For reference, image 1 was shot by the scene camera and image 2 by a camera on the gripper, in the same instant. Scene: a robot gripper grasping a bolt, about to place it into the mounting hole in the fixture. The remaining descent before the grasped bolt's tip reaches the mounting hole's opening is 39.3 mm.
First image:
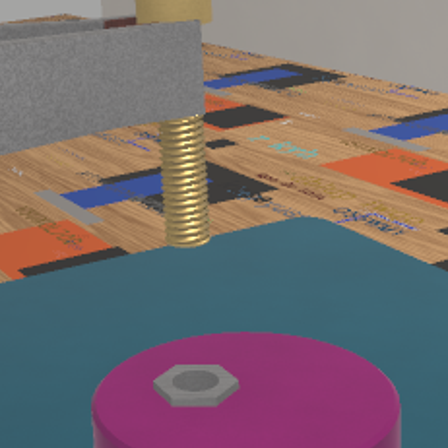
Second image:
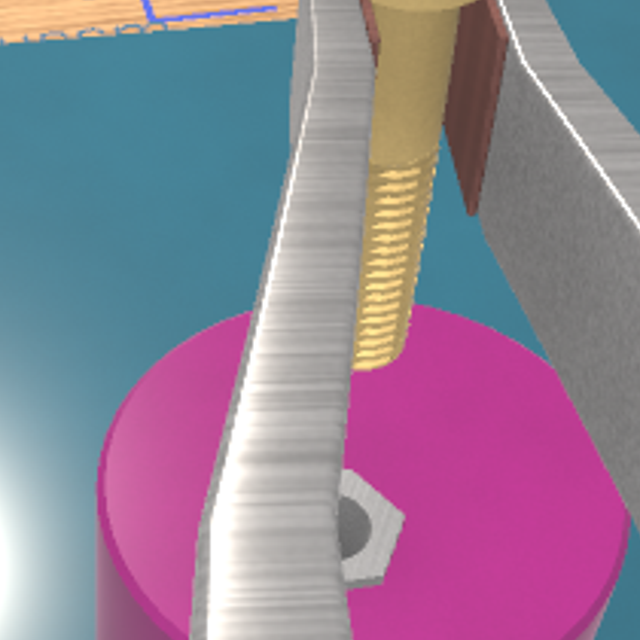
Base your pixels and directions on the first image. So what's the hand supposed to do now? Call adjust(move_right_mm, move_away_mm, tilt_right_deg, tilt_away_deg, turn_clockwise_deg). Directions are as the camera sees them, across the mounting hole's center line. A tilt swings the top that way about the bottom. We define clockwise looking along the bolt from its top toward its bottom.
adjust(-0.1, 0.0, 0, 0, 0)
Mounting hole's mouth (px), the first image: (195,380)
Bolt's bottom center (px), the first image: (187,240)
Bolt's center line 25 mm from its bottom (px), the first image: (182,146)
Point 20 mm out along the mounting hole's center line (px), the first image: (191,310)
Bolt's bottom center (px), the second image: (358,338)
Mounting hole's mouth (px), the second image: (327,526)
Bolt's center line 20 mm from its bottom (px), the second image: (376,220)
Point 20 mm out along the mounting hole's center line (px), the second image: (342,437)
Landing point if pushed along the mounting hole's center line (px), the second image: (327,525)
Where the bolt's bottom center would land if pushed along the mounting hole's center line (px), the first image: (196,380)
